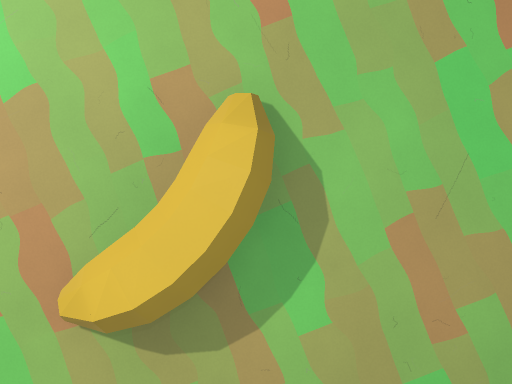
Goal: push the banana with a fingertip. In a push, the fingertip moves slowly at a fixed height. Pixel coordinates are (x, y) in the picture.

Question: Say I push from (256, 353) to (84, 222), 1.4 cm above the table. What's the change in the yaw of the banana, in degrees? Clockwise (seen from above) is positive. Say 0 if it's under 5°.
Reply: 54
